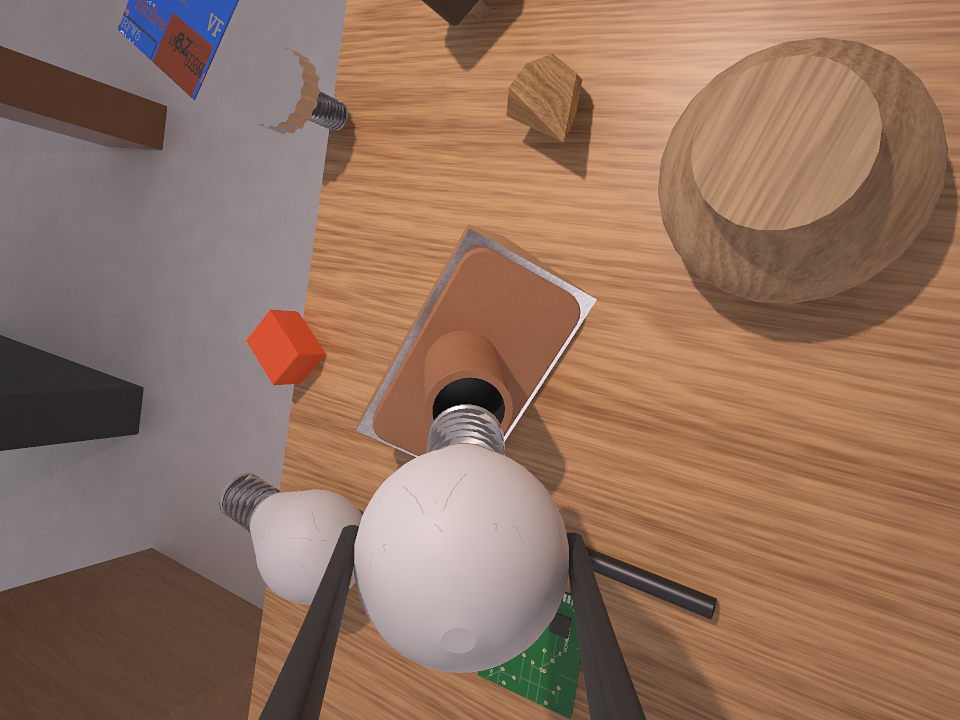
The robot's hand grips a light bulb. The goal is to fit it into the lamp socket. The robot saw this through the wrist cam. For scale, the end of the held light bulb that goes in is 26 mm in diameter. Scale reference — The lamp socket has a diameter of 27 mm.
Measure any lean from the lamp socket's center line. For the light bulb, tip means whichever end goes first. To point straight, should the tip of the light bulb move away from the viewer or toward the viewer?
away
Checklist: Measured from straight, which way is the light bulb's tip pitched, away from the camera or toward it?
The tip is pitched 2° toward the camera.
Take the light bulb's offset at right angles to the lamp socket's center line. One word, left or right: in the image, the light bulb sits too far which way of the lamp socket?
left
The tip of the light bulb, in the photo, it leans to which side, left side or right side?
right
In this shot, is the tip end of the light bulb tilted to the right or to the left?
It's tilted to the right.
